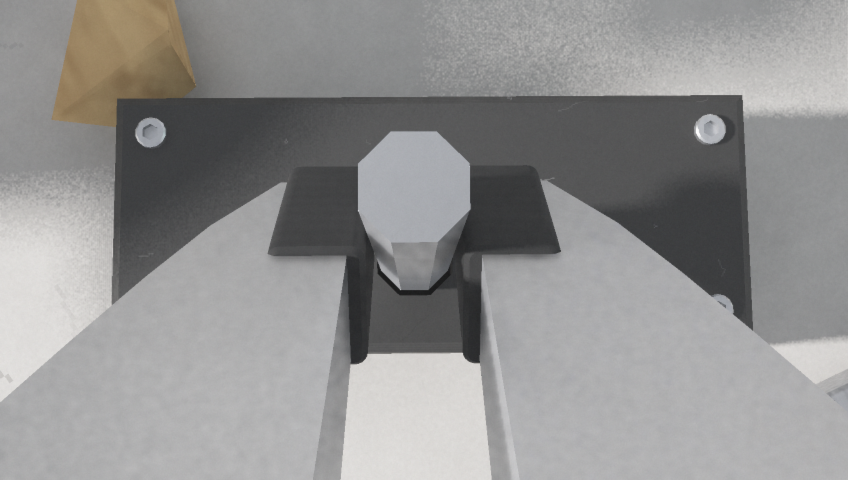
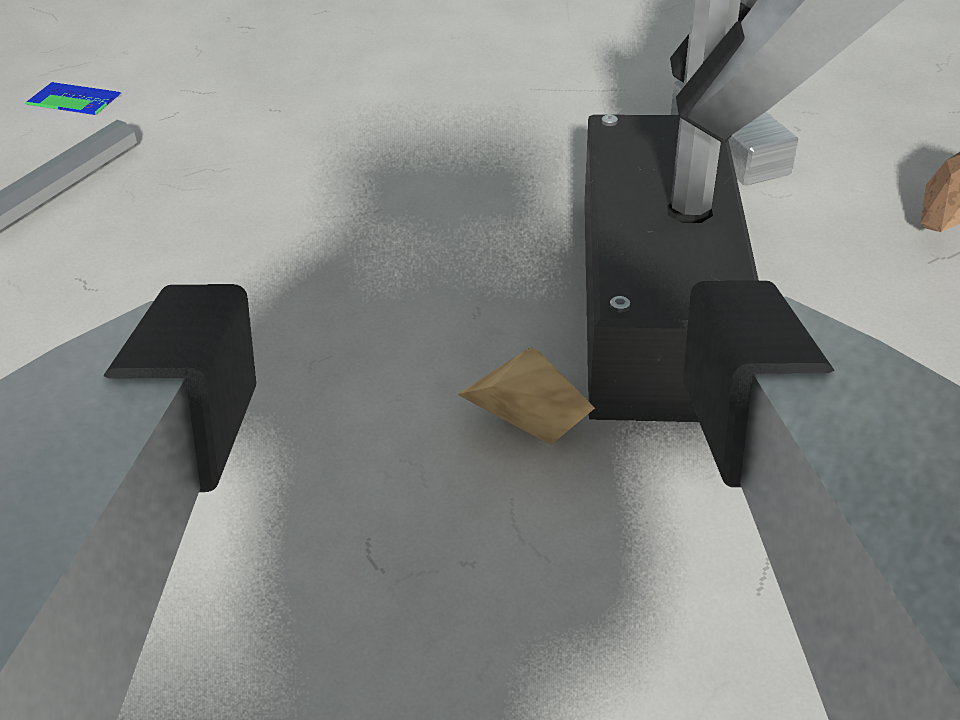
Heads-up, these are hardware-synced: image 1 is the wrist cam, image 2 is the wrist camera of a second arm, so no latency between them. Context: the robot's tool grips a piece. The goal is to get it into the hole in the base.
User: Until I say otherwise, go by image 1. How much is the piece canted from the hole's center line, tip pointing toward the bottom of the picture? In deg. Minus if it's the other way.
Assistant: 0
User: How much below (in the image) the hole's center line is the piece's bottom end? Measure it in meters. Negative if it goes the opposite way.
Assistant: 0.0001
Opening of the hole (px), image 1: (414, 257)
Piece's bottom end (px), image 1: (414, 256)
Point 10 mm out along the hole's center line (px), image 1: (414, 250)
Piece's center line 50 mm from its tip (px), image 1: (414, 202)
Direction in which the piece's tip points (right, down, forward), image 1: [-0.01, 0.11, 0.99]
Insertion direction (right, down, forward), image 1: [-0.01, 0.12, 0.99]
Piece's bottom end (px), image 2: (691, 203)
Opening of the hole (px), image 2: (689, 210)
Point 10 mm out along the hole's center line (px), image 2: (694, 174)
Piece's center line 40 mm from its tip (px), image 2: (711, 44)
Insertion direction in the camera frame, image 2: [0.03, 0.75, 0.66]
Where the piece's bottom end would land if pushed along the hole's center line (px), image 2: (690, 210)
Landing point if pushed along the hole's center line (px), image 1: (414, 258)
